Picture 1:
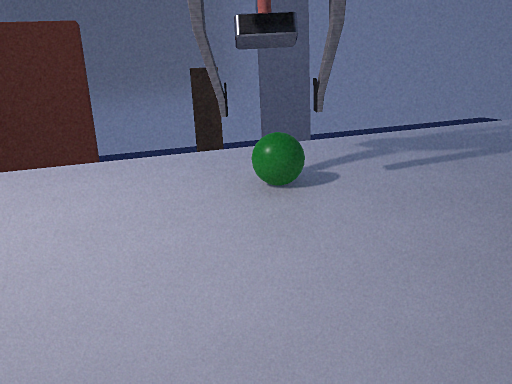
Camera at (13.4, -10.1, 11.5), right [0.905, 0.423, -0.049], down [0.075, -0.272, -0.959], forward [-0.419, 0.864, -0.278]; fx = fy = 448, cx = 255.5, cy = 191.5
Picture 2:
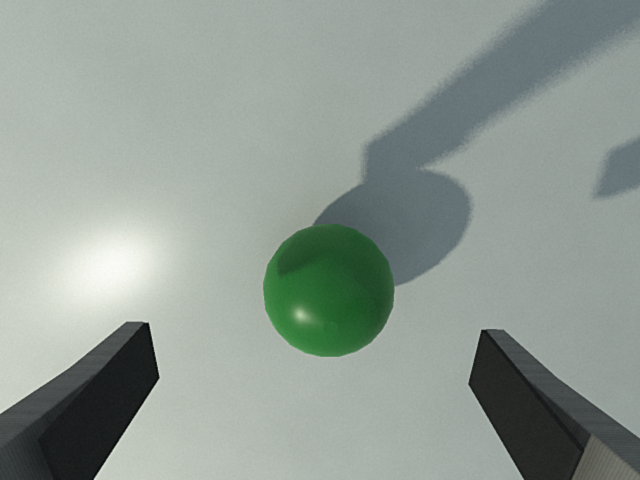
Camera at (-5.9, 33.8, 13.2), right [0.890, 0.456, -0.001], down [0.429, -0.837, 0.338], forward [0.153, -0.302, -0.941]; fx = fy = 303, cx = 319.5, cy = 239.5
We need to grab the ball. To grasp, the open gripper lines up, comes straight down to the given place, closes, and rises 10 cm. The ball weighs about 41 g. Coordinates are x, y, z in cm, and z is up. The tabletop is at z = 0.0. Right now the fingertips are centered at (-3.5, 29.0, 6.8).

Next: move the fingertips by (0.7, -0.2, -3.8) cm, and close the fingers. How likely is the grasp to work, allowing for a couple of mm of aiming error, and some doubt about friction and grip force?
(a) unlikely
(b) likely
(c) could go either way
b

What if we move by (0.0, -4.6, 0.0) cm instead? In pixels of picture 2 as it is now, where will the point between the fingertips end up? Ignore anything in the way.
(246, 463)

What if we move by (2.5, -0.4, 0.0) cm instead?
(389, 398)
